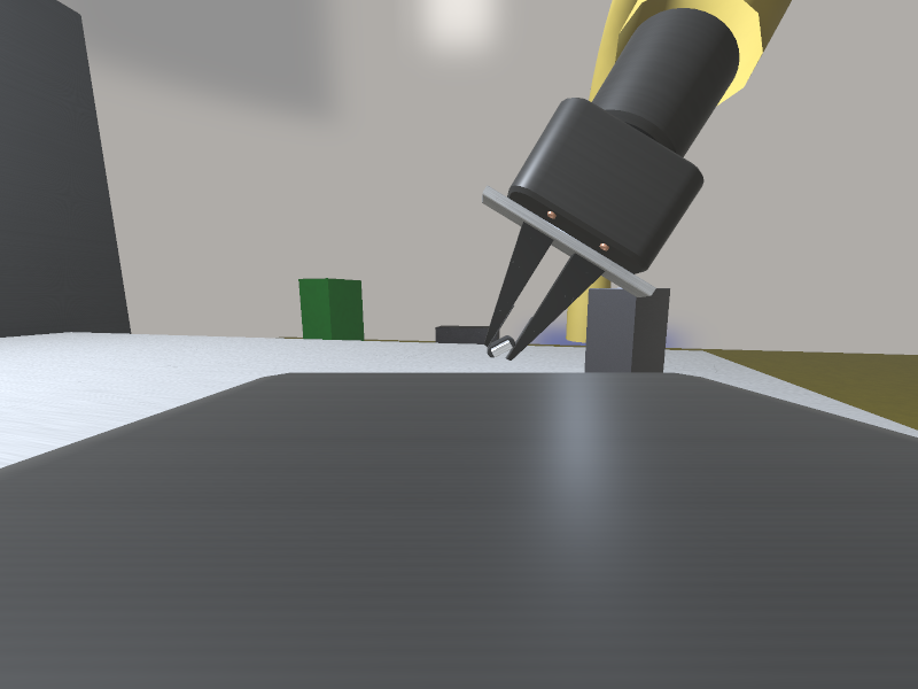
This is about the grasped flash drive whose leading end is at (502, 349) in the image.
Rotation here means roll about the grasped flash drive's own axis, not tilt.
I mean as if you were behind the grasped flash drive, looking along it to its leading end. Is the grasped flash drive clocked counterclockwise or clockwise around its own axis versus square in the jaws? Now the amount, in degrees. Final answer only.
Counterclockwise, 30 deg

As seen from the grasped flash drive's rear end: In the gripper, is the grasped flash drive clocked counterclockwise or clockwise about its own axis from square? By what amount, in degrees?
Counterclockwise, 30 deg

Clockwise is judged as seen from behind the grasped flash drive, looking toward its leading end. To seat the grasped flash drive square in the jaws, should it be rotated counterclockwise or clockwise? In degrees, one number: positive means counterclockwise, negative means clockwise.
-30
